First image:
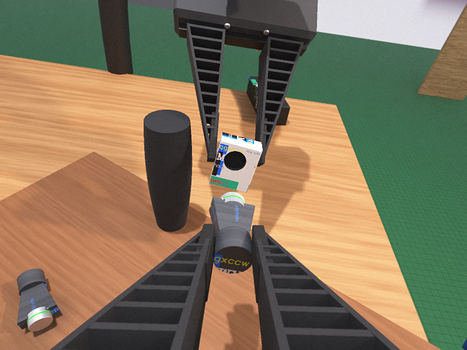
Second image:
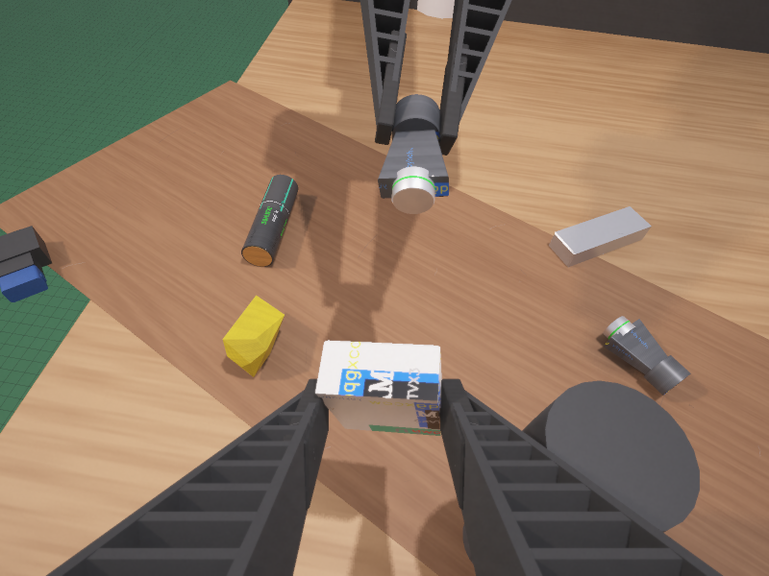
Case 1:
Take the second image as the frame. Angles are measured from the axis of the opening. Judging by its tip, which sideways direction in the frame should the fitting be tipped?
Left

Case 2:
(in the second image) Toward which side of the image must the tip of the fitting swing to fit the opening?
Left

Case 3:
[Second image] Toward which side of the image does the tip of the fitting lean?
Right

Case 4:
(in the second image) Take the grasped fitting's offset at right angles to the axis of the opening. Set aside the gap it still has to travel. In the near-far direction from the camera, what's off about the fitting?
It's too near the camera.

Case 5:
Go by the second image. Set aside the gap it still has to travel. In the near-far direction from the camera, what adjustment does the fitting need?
Move it farther from the camera.

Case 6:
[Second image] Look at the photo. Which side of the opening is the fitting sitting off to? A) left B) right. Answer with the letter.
B
